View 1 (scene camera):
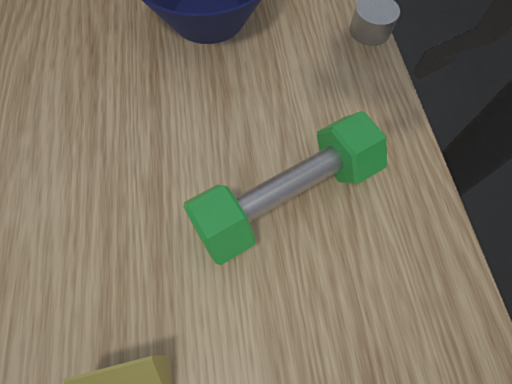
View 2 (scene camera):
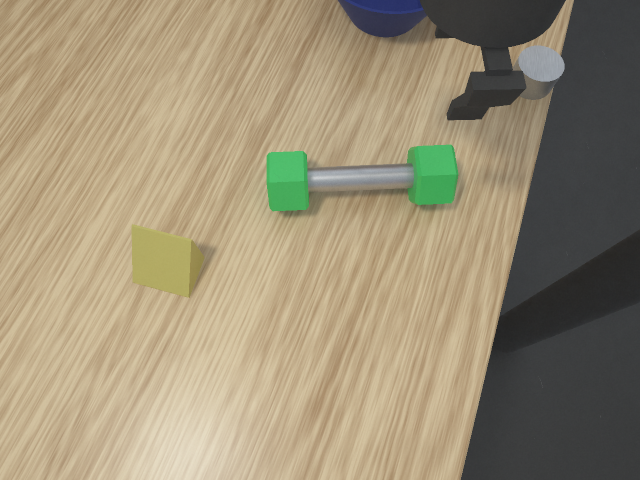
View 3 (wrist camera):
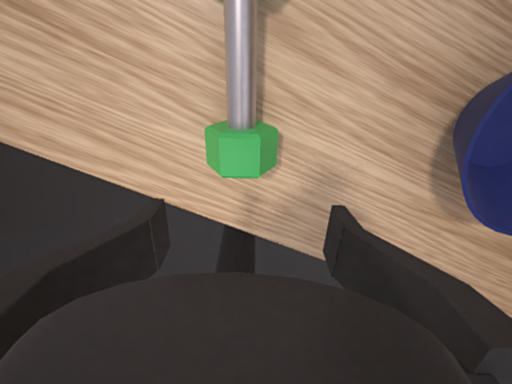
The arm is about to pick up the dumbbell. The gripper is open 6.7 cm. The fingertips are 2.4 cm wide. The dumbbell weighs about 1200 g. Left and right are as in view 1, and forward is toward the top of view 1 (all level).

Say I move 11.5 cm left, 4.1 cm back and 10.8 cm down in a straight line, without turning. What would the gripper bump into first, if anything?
The dumbbell
